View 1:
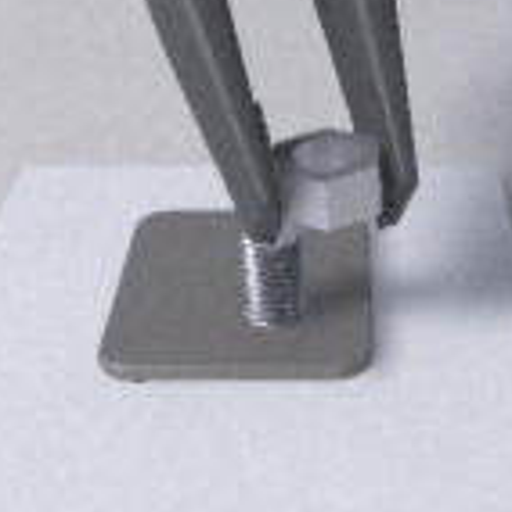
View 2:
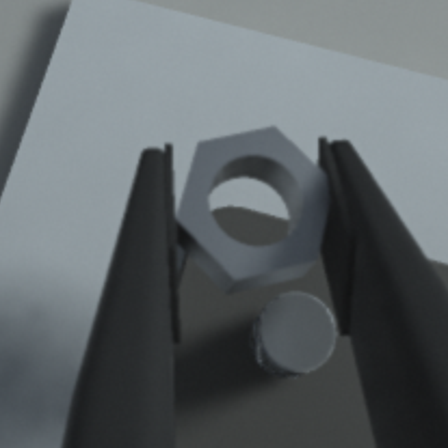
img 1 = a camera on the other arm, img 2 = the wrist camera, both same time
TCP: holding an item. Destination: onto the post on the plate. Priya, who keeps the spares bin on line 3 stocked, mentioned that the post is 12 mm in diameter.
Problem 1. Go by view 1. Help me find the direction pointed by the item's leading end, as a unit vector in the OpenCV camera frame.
[0.04, 0.79, 0.61]
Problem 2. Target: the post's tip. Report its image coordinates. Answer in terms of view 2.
(297, 331)
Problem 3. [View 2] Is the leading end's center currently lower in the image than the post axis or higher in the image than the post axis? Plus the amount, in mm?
Higher, 14 mm
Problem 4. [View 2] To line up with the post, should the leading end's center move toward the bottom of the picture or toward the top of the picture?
Down
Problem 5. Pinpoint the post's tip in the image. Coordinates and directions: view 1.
(272, 232)
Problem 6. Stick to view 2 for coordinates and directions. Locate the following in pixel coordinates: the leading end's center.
(245, 220)
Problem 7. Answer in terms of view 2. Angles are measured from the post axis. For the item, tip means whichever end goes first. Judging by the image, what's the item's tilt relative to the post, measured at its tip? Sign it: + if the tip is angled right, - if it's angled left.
-4°
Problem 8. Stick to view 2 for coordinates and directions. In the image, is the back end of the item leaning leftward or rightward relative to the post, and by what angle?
Rightward, 4°
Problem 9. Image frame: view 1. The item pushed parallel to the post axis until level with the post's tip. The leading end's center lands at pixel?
(330, 257)
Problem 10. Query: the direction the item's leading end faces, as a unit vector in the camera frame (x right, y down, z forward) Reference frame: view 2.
[-0.06, 0.45, 0.89]
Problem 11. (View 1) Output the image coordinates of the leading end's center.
(329, 202)
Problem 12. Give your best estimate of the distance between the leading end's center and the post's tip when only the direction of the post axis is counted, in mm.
12 mm
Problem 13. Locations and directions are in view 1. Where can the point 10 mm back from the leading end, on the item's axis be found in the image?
(325, 155)
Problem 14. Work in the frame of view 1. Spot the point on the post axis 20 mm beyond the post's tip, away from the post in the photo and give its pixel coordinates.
(268, 137)
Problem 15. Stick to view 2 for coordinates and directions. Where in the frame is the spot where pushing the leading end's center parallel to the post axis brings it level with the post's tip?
(241, 235)
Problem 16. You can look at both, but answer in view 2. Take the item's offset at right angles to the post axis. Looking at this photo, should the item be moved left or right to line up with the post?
It should be moved right.
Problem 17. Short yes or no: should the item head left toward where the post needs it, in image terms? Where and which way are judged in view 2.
No
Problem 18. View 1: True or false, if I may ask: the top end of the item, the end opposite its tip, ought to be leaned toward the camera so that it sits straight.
False
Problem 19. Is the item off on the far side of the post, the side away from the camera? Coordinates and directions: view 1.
No
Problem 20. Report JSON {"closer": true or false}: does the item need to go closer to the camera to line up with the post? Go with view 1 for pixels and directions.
{"closer": false}
